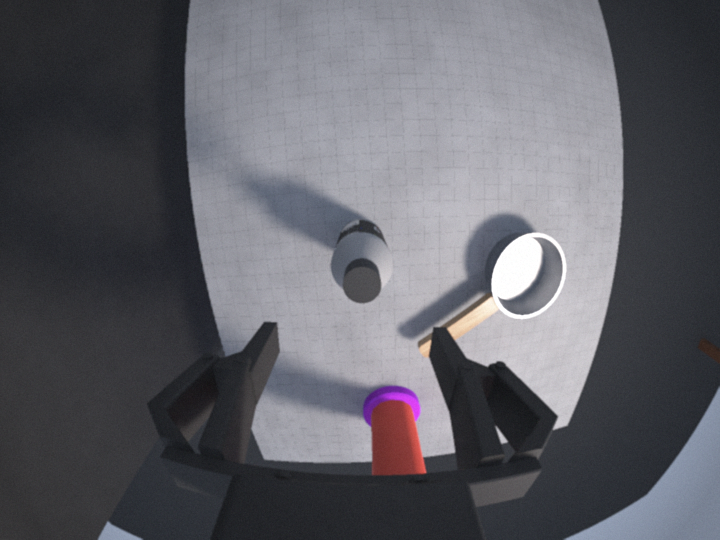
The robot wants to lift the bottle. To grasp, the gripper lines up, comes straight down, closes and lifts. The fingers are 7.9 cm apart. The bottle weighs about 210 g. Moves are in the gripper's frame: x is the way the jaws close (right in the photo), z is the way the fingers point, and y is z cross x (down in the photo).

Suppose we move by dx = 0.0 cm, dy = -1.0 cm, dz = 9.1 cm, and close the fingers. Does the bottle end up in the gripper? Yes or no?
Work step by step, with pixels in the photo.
Open fingertips: [307, 267] and [407, 271]
Their height above the table: 13.8 cm
Way in: clear.
The fingers overlap it by 2.1 cm from their tips.
Width at the pads: 2.7 cm
Once gripped, the pads press on it head-on.
Weight: about 210 g
Center of mass: [361, 253], 0.6 cm horizontally from the middle of where it's gripped
The pads can hold that.
Answer: Yes

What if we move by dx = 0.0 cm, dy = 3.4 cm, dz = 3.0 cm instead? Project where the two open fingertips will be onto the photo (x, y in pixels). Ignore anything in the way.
[293, 359] and [414, 363]

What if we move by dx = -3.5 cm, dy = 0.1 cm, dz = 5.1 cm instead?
[248, 298] and [362, 303]

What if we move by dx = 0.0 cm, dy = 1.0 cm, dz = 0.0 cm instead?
[280, 354] and [428, 358]

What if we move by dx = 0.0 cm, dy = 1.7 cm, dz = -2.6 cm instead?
[269, 395] and [436, 400]

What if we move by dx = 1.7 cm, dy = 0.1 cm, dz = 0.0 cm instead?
[311, 341] and [461, 343]

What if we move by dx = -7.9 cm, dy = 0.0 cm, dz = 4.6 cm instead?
[192, 295] and [296, 302]

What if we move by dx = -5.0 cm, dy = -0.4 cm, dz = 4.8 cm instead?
[226, 292] and [339, 297]
